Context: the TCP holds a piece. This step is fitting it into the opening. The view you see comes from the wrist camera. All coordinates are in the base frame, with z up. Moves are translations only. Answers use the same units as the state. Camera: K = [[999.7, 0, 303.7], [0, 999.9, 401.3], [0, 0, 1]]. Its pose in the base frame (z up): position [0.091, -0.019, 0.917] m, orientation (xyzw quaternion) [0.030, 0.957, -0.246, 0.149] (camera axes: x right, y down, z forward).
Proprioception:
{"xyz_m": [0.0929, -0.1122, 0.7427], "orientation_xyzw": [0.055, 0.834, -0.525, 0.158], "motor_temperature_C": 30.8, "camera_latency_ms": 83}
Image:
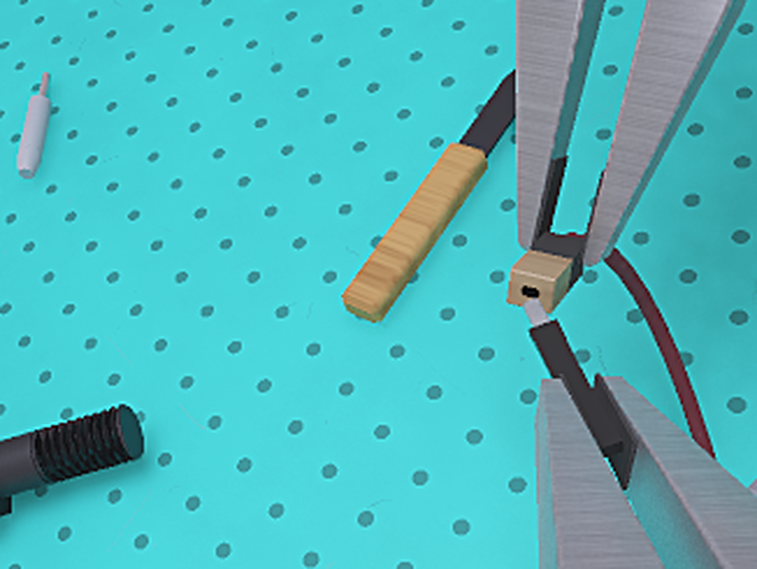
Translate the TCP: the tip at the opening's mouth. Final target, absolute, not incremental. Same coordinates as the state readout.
[0.0929, -0.1166, 0.7405]
